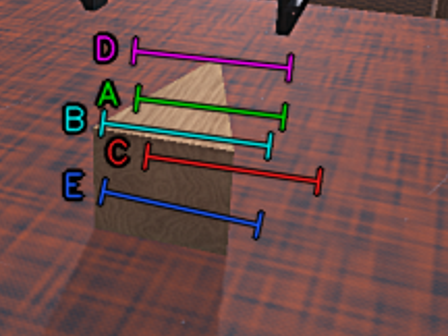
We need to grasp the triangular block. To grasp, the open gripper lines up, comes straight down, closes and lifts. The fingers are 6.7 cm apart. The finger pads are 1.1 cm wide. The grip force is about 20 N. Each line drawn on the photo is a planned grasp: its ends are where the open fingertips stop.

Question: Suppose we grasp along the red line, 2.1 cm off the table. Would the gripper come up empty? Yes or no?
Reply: Yes
